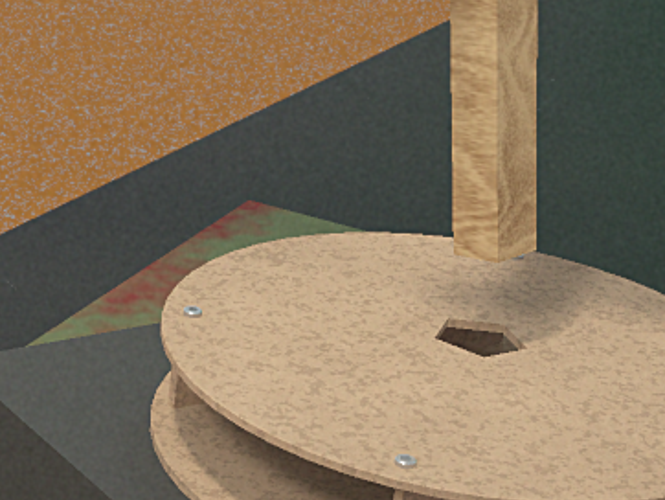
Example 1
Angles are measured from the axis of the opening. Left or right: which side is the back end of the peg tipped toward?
Left

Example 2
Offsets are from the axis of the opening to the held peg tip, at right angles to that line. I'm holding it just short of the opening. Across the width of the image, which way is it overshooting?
To the left.
